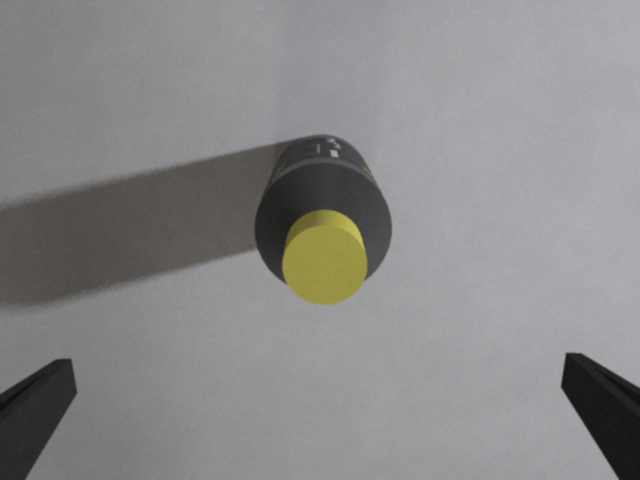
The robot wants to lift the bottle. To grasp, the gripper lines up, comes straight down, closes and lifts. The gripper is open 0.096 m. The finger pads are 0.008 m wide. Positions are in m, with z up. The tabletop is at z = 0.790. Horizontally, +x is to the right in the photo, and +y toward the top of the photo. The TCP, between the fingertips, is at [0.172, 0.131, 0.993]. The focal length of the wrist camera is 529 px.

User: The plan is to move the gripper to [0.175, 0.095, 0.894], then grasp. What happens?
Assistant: The fingers miss it, and close on air.
